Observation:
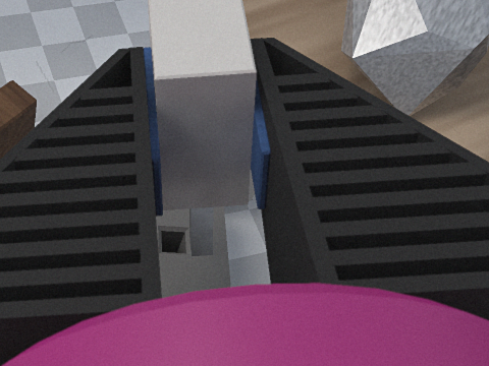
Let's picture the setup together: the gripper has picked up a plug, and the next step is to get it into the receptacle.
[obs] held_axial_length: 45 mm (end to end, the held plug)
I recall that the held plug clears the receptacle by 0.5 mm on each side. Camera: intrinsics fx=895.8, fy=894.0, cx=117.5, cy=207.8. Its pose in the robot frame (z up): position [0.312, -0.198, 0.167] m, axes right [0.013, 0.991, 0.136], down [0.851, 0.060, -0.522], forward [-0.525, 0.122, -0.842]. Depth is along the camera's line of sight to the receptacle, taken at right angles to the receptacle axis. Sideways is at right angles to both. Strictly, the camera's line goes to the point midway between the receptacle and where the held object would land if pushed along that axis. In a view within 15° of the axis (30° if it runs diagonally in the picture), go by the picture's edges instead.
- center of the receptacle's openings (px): (173, 213)
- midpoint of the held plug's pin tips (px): (198, 220)
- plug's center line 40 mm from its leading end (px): (197, 42)
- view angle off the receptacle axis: 33°
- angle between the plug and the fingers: 90°
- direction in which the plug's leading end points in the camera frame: [0.07, 0.64, 0.76]
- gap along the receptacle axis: 13 mm
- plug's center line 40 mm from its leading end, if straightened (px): (259, 72)
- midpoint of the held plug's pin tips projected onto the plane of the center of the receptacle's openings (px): (183, 256)
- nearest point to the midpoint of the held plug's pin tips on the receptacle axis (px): (186, 175)
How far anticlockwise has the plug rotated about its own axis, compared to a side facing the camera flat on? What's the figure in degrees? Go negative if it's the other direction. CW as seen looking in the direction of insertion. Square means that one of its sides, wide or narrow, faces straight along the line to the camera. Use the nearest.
5
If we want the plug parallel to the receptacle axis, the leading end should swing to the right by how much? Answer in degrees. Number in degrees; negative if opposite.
-14
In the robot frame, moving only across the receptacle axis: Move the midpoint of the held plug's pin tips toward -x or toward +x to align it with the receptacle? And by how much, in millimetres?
-x, 9 mm
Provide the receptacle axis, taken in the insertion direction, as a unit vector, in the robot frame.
[0.00, 0.00, -1.00]
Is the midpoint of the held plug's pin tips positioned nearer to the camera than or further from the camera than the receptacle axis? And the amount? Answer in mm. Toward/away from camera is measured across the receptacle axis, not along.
nearer, 8 mm
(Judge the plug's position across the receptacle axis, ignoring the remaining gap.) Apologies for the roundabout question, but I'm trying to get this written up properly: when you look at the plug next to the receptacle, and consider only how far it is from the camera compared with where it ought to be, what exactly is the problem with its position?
It's too close to the camera
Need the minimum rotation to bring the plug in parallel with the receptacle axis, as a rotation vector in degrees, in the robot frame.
[-12, 8, 0]
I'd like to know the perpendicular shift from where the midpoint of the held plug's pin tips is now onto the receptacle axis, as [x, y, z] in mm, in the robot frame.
[-9.4, -1.5, 0.0]
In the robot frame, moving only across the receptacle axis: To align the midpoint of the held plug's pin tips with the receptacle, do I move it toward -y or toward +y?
-y
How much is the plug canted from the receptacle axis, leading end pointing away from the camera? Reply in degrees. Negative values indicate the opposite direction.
-4
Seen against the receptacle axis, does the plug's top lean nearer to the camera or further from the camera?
further
